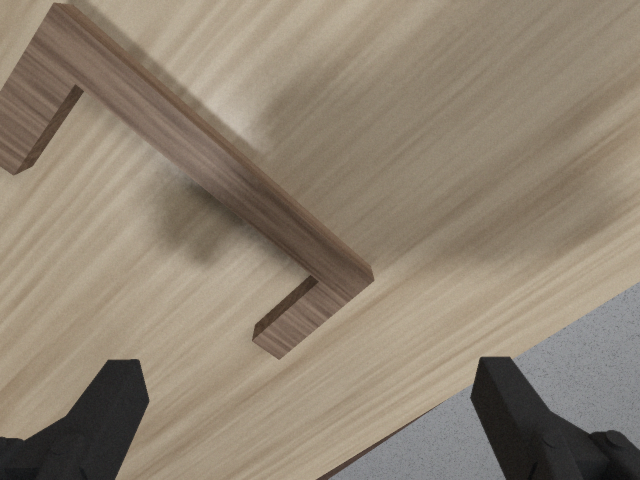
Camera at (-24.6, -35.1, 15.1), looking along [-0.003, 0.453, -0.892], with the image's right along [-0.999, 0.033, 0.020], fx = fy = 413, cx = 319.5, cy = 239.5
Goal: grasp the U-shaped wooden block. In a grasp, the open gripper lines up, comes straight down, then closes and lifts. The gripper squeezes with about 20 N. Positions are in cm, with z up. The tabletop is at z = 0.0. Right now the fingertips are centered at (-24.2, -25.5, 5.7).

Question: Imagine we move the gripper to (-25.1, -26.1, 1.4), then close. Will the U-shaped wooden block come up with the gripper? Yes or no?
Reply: No

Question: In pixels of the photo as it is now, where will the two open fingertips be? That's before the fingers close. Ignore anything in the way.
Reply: (203, 285) and (459, 284)

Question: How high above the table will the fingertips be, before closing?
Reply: 1.4 cm

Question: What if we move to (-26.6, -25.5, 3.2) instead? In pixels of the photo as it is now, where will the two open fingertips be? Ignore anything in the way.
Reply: (236, 325) and (516, 324)
